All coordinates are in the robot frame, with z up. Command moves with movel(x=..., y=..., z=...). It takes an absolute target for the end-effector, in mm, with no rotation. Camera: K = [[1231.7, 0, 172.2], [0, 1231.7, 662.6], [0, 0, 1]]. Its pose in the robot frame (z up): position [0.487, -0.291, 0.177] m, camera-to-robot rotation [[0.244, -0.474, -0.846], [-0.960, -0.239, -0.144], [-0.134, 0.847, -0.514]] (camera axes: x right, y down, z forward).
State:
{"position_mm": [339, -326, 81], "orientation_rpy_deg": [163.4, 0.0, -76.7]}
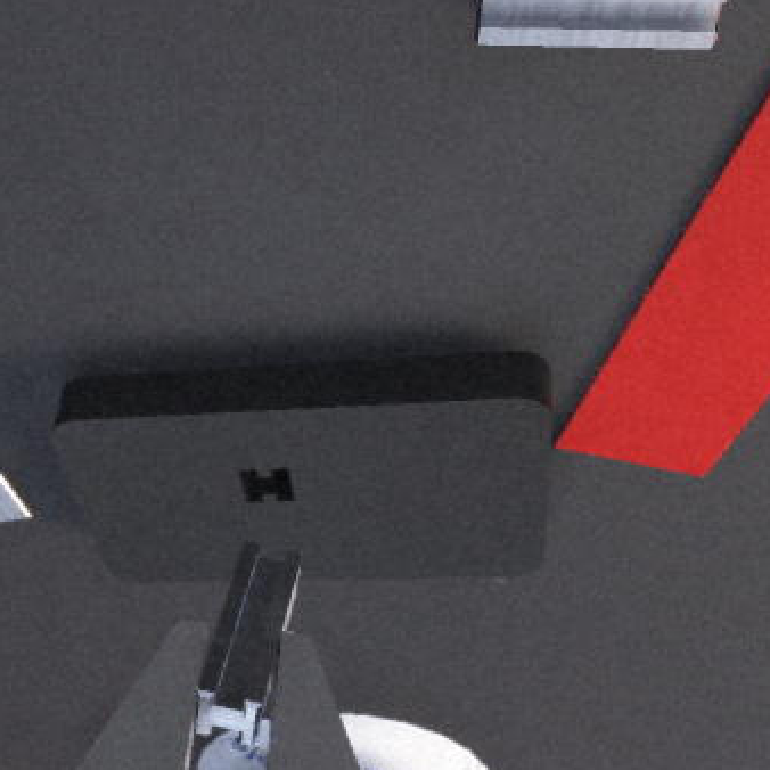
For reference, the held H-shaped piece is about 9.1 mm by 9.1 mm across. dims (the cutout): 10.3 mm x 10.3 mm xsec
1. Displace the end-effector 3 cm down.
movel(x=339, y=-326, z=51)

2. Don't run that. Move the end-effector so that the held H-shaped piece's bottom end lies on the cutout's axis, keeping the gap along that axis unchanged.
movel(x=296, y=-334, z=81)

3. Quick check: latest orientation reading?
[163.4, 0.0, -76.7]
